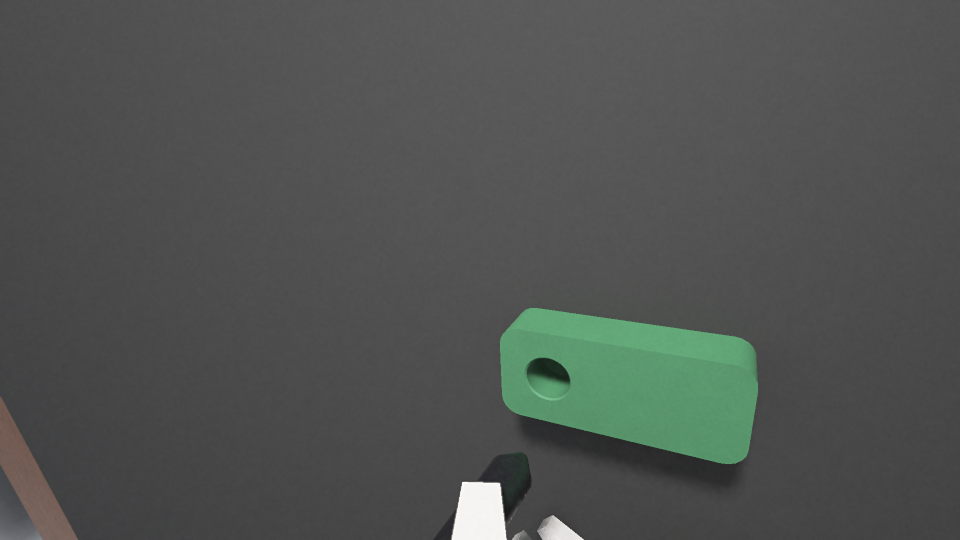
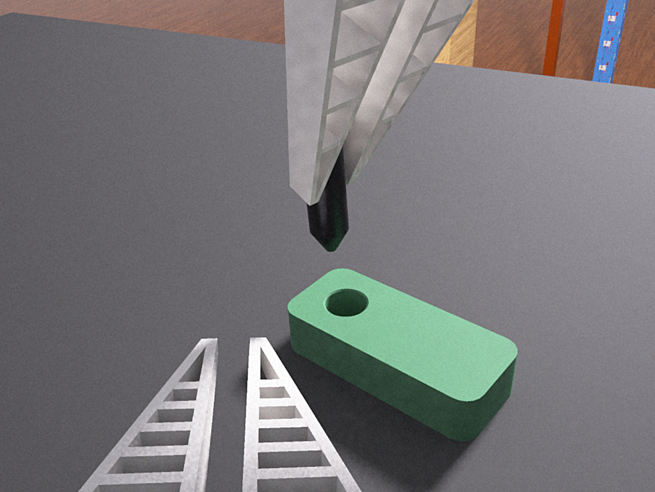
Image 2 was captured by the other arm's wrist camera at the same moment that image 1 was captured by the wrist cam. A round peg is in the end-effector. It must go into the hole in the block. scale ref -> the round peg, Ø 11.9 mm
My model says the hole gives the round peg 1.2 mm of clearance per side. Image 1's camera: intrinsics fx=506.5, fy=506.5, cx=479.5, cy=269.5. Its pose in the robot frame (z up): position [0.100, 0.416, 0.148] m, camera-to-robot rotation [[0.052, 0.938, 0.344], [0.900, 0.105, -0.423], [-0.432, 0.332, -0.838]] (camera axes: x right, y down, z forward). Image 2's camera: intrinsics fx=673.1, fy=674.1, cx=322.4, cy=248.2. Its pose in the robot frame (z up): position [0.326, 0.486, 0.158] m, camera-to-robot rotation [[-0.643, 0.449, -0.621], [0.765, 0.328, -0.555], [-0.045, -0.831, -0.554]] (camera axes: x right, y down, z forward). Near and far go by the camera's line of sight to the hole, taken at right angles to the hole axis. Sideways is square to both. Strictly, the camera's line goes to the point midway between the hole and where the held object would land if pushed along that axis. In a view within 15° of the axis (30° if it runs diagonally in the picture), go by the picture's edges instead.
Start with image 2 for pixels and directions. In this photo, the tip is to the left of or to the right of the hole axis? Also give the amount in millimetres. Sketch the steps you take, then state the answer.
Tip at (331, 249), hole at (346, 302)
Gap along the axis ≈ 26.8 mm
Pushed straight in, it lands at (334, 316)
Its miss has a component of 12.3 px to the left
Scale that way ≈ 3.0 px/mm
Offset = 12.3 / 3.0 = 4.1 mm
Final answer: left, 4.1 mm
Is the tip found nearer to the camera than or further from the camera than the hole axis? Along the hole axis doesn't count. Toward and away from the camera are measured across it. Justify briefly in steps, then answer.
Image 2: tip at (331, 249), hole at (346, 302)
Image 1: tip at (522, 457), hole at (547, 379)
Let g be the gap along the axis, d the offset away from image 2's camera, and s the offset to the right in image 2
s ≈ -4.1 mm
In image 2 it looks 16.4 mm out along the axis: 0.79 g + 0.62 d + 0.01 s = 16.4
In image 1 it looks 5.3 mm across the axis (right is positive): -0.92 d + 0.39 s = 5.3
Solving: g = 26.7 mm, d = -7.5 mm
Final answer: nearer
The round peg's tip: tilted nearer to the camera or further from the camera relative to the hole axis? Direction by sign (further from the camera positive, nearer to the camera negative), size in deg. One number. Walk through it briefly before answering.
If it were straight, the round peg would be seen about 56° from end-on
It's seen about 59° from end-on
Its rear end leans 59 - 56 = 3° further from the camera, so its tip points nearer to the camera
Final answer: -3
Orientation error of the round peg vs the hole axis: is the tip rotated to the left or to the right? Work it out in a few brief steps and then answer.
Tip at (331, 249)
10 mm back along its center line: (328, 220)
If it were straight, that would be at (329, 221)
The difference has a component of 1.4 px to the left
At about 3.35 px/mm, that's 1.4 / 3.35 = 0.4 mm
Its rear end leans asin(0.4 / 10) = 2° that way, so its tip points to the right
Final answer: right
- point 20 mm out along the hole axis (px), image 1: (524, 415)
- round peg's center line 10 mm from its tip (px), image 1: (506, 481)
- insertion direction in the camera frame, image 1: [0.43, -0.33, 0.84]
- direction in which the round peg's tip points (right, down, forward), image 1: [0.48, -0.32, 0.81]
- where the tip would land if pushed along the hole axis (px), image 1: (552, 403)
